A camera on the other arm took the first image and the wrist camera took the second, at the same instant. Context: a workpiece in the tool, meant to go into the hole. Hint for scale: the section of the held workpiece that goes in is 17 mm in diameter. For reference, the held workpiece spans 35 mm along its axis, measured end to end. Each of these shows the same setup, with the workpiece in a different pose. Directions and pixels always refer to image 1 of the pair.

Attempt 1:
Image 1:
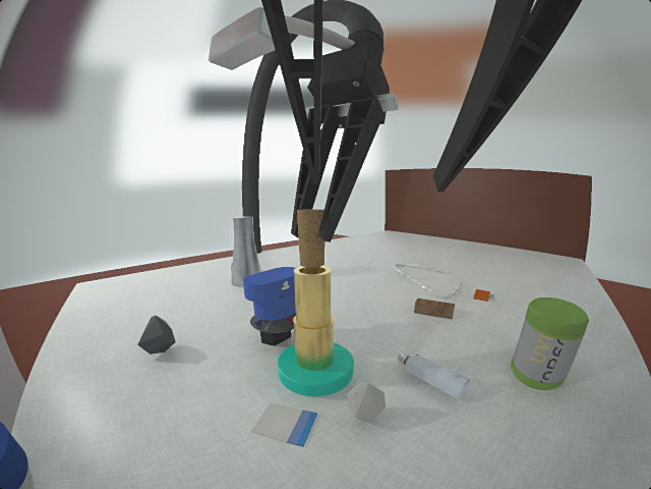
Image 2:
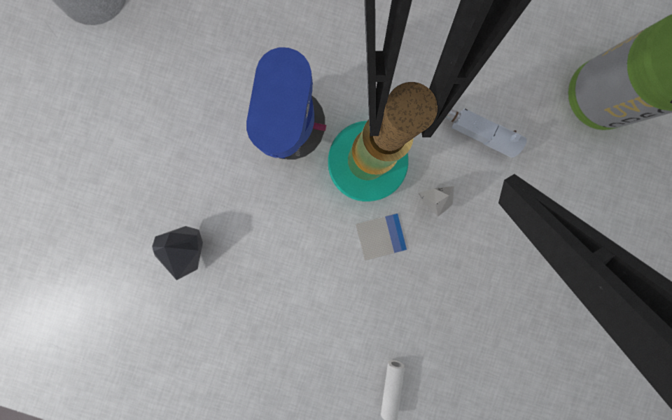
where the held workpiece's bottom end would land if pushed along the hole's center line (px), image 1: [312, 270]

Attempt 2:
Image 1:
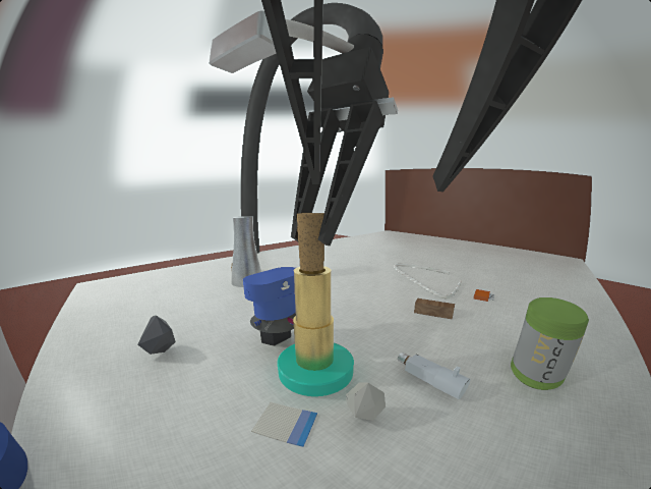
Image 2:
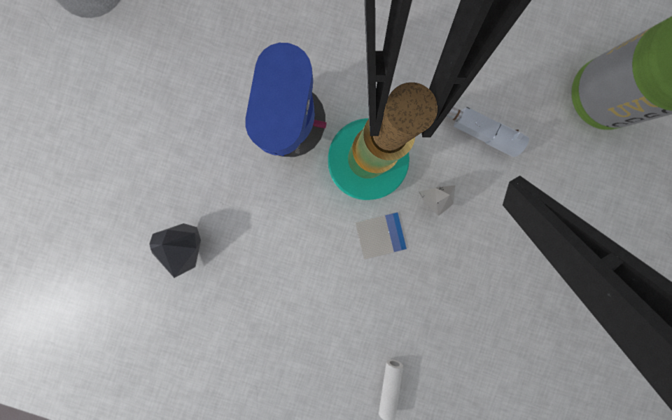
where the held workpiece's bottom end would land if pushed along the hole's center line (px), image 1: [312, 270]

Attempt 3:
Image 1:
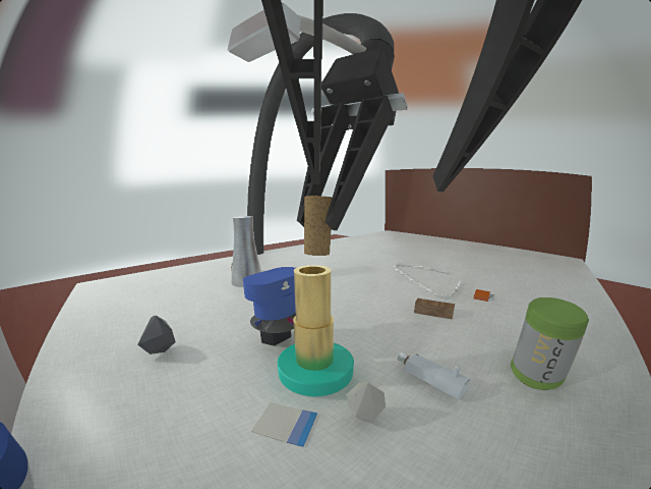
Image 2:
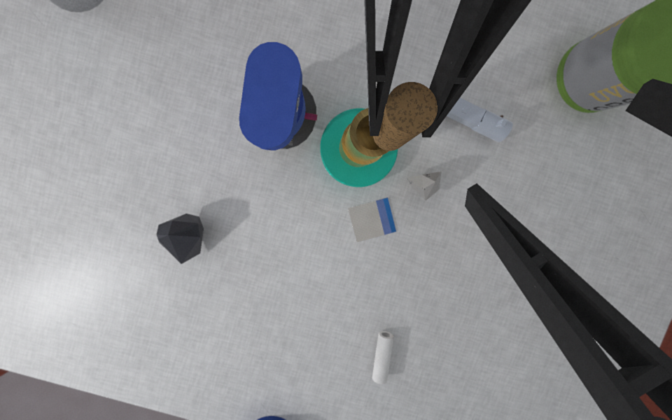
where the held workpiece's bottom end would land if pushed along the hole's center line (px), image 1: [317, 272]
